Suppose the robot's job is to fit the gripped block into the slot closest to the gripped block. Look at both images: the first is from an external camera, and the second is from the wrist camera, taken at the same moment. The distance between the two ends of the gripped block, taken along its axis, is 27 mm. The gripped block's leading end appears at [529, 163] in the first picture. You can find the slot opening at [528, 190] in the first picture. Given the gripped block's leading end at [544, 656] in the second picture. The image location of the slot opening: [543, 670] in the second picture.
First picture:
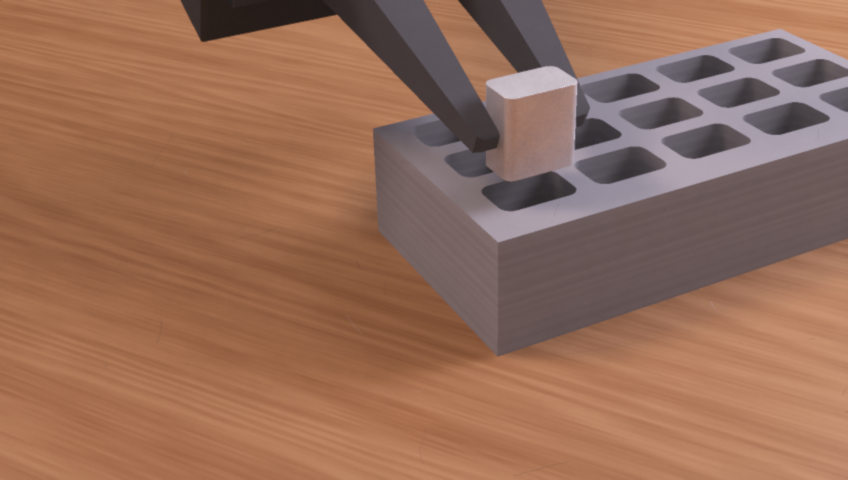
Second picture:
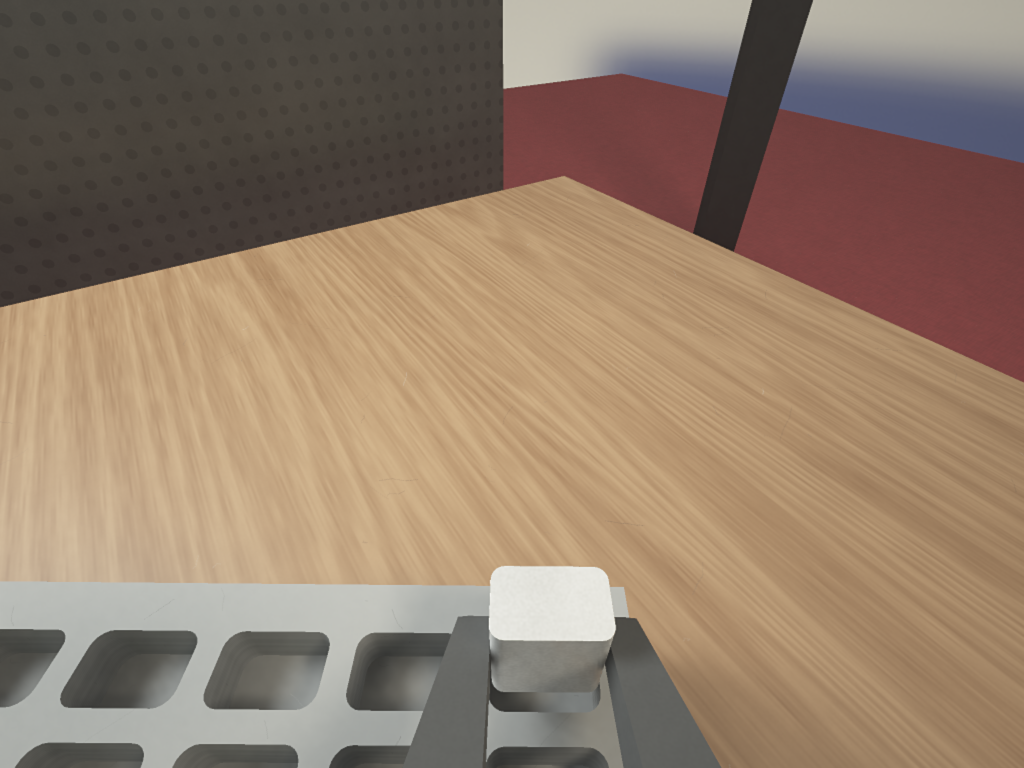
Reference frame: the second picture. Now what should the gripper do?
It's lined up and straight, so guide it straight in.
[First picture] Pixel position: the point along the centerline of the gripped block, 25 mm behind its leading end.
[531, 87]
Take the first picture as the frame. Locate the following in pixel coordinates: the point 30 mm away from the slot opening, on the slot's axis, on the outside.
[530, 101]
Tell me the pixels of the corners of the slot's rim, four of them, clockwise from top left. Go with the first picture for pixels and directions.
[476, 188], [550, 168], [582, 191], [505, 213]
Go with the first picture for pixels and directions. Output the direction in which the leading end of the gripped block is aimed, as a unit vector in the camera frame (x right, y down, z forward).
[0.03, 0.85, 0.52]
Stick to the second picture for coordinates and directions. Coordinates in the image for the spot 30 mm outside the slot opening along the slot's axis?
[550, 614]
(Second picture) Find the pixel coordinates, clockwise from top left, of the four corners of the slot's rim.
[489, 633], [593, 634], [603, 712], [486, 711]
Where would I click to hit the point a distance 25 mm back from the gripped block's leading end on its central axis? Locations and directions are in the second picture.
[550, 605]
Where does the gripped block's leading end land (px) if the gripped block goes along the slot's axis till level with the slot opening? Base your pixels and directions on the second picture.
[542, 671]
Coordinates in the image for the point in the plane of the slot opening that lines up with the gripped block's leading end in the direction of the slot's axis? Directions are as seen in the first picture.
[529, 189]
